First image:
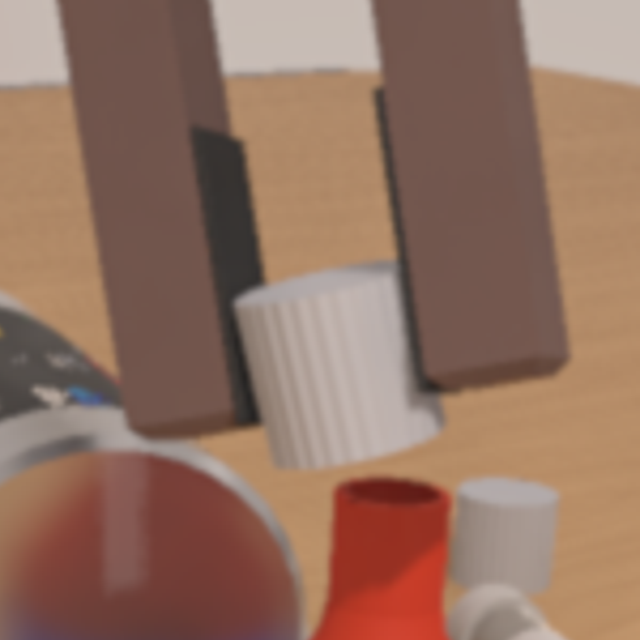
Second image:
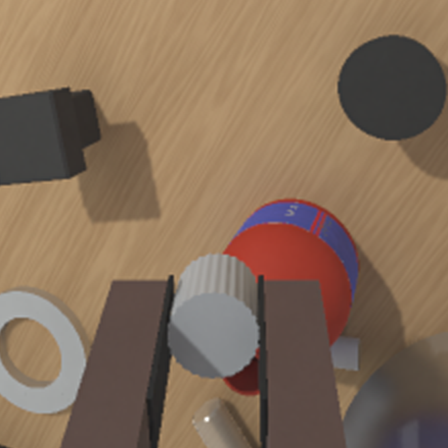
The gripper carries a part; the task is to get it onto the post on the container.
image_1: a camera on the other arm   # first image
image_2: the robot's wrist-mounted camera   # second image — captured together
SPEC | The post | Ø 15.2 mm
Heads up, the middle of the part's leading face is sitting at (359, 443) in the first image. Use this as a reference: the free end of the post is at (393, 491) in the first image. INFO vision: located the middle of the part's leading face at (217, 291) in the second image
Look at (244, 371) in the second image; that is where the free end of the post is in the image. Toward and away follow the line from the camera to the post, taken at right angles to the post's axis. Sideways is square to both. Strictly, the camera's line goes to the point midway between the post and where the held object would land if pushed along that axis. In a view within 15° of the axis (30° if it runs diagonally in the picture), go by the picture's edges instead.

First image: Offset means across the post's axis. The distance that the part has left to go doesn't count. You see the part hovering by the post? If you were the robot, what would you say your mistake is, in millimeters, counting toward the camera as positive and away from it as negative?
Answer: +31 mm
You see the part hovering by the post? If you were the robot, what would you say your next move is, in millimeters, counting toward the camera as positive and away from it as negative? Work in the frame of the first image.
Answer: -31 mm
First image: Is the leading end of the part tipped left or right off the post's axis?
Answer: Right
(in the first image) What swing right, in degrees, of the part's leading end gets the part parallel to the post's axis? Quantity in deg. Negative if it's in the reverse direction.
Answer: -16
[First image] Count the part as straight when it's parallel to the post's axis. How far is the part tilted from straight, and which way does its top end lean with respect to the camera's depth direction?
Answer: 3 degrees, top end away from the camera
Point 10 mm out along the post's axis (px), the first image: (398, 414)
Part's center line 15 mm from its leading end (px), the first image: (330, 314)
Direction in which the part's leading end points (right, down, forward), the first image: [0.22, 0.91, 0.34]
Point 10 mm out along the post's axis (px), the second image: (232, 395)
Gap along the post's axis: 14 mm
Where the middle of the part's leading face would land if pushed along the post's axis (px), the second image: (234, 266)
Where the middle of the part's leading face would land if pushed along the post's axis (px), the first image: (351, 559)
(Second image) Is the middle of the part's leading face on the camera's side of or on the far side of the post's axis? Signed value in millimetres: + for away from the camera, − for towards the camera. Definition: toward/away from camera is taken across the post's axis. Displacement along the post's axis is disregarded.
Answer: -27
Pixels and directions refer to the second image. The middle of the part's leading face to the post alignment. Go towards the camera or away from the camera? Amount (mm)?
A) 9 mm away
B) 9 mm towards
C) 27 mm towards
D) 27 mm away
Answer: D
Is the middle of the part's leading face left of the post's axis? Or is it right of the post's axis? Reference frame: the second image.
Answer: Left
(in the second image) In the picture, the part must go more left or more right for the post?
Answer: More right
